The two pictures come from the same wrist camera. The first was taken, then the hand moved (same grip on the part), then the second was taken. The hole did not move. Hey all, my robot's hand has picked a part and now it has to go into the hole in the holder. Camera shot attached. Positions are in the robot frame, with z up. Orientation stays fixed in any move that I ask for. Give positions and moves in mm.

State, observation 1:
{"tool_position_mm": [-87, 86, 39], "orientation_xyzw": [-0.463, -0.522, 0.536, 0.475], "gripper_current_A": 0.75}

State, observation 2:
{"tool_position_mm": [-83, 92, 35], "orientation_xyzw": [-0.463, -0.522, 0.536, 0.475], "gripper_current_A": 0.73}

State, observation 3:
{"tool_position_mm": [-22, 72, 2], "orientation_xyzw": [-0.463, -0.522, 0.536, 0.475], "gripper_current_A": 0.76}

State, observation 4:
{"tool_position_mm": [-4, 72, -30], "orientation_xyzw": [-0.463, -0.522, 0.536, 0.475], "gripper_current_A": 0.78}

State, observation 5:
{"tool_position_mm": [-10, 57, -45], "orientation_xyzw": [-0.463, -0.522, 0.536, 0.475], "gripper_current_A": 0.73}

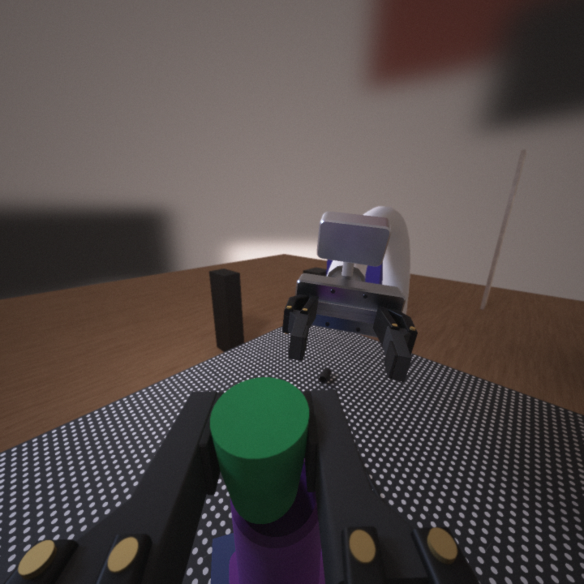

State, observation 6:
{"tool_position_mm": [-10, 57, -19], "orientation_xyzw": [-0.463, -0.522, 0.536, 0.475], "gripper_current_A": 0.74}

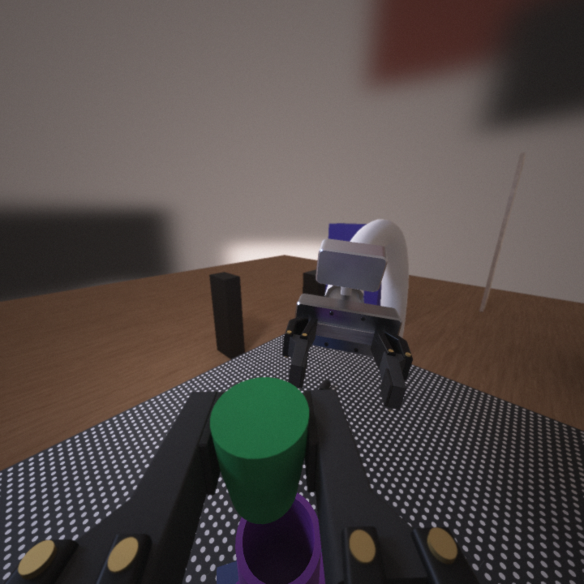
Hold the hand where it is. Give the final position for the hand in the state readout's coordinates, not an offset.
[-10, 57, -19]

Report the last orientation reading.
[-0.463, -0.522, 0.536, 0.475]
